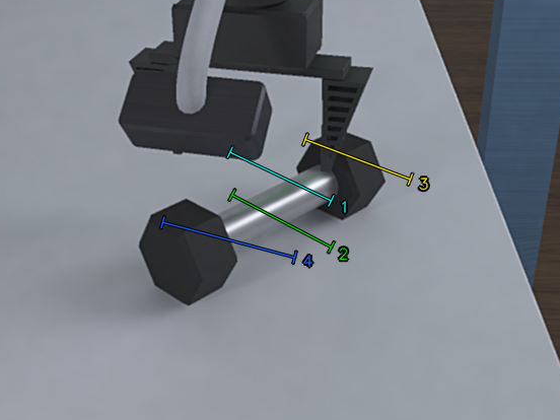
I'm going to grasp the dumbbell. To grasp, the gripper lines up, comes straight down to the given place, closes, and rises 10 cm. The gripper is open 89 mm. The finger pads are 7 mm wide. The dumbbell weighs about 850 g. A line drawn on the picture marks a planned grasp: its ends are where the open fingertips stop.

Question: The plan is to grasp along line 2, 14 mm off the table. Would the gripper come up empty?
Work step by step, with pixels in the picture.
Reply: Open fingertips: [232, 195] and [331, 247]
Way in: clear.
The fingers overlap it by 22 mm from their tips.
Width at the pads: 23 mm
Once gripped, the pads press on it head-on.
Weight: about 850 g
Center of mass: [269, 210], 8 mm horizontally from the middle of where it's gripped
The pads can hold that.
Answer: No.
